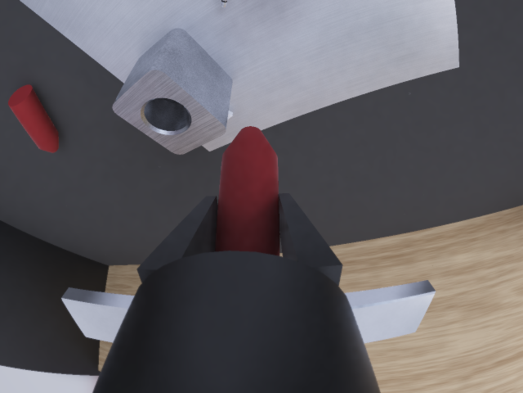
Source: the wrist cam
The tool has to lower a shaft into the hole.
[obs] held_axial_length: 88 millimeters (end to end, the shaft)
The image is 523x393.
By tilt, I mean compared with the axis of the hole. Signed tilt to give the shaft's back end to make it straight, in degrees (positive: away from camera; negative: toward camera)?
-3°
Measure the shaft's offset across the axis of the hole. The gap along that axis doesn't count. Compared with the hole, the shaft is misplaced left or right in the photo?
Right
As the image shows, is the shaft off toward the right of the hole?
Yes
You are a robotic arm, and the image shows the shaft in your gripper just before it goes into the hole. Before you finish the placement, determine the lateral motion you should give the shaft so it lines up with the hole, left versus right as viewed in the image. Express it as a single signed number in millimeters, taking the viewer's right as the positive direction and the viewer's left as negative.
-54.1 mm
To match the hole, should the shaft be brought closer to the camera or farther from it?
Farther
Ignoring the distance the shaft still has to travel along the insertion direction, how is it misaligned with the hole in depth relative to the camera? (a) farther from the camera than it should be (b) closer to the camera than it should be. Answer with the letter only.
b
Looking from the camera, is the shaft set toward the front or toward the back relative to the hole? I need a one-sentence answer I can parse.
It is set toward the front.
